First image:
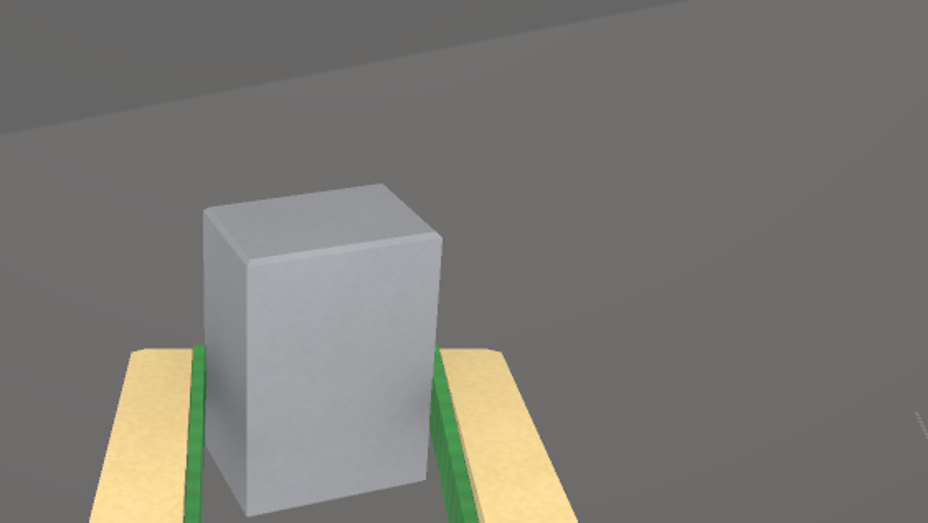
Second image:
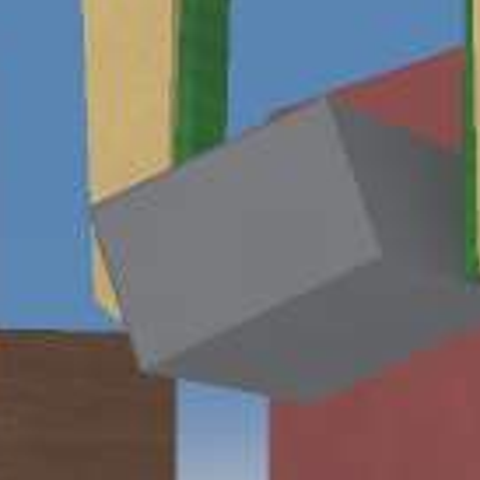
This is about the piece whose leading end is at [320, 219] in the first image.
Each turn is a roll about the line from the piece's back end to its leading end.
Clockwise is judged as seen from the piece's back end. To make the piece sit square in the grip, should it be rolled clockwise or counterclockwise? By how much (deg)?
Counterclockwise, 19 degrees
